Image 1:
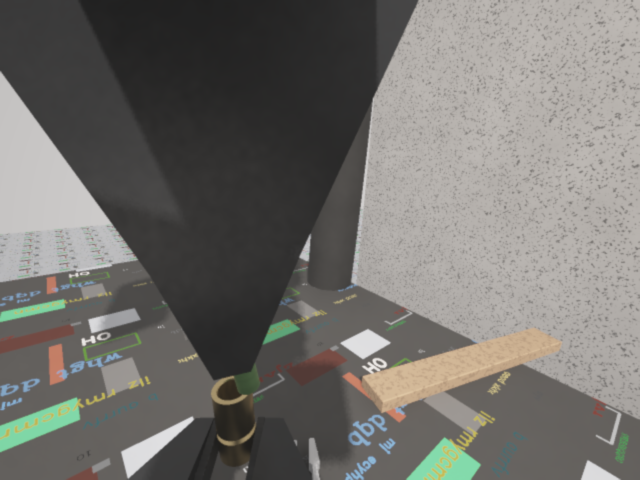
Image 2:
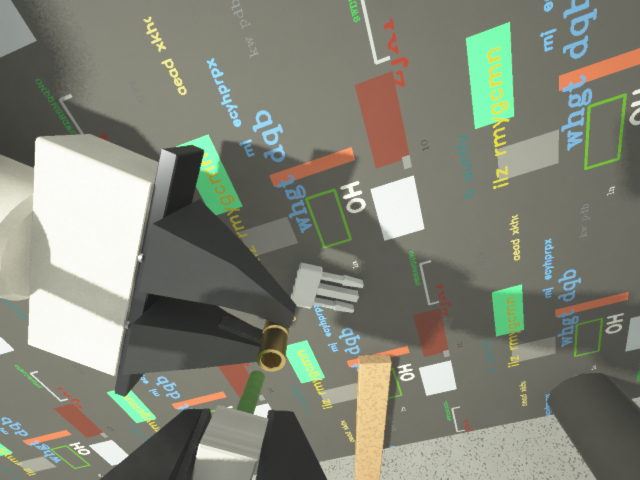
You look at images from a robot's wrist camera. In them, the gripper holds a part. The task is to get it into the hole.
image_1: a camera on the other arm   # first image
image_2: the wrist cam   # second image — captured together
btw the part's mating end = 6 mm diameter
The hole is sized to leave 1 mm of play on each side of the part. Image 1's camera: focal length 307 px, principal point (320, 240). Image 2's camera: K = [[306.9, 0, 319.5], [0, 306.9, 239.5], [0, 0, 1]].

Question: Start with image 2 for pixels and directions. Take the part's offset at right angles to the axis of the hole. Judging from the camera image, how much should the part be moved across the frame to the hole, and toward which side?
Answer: 4.0 mm toward the right

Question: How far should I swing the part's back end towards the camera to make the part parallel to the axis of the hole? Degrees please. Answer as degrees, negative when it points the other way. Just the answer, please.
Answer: -7

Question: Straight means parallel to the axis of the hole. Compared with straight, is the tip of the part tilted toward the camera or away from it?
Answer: The tip is tilted 7° away from the camera.

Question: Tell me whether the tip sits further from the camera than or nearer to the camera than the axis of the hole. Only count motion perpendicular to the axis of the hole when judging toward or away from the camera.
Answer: Further

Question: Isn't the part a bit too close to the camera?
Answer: No

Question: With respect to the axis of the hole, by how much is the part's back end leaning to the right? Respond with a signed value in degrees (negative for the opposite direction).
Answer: -6

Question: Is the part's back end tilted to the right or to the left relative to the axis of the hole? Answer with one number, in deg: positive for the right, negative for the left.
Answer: -6
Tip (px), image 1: (248, 385)
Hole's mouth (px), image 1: (231, 388)
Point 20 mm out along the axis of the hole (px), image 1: (224, 327)
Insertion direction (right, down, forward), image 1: [0.01, 0.96, 0.29]
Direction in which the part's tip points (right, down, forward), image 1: [0.11, 0.91, 0.40]
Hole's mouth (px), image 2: (271, 360)
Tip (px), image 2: (257, 377)
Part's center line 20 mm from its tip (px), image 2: (241, 420)
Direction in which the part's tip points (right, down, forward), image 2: [0.05, -0.26, 0.96]
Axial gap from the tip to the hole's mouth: 3.9 mm
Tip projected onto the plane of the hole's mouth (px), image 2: (259, 368)
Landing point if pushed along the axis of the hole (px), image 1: (249, 397)
